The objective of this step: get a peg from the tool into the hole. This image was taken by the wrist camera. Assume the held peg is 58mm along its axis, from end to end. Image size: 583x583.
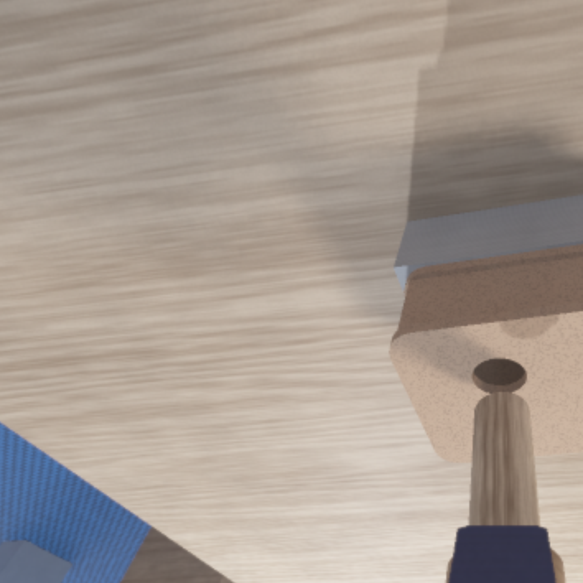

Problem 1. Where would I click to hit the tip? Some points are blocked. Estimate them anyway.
(502, 407)

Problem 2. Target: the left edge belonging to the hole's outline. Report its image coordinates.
(472, 377)

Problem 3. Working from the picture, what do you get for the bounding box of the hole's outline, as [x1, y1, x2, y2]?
[472, 358, 526, 394]

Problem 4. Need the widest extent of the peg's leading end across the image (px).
40 px

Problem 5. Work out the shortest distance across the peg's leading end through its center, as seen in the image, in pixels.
30 px

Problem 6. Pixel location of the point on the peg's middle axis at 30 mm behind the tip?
(504, 501)

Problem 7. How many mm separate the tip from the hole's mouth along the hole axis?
10.5 mm

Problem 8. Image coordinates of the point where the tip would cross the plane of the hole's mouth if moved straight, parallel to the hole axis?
(502, 378)

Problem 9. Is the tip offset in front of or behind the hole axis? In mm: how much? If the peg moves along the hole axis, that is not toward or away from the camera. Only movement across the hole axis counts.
behind, 0.8 mm

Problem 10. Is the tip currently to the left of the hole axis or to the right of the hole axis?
right

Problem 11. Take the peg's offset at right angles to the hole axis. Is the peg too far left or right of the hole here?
right

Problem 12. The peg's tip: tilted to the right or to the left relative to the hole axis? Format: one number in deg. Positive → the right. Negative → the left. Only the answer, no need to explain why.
-1

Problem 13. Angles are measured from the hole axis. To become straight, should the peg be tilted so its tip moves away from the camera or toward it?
It should be tilted so its tip moves toward the camera.

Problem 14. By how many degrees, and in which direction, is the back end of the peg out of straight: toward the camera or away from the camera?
9°, toward the camera
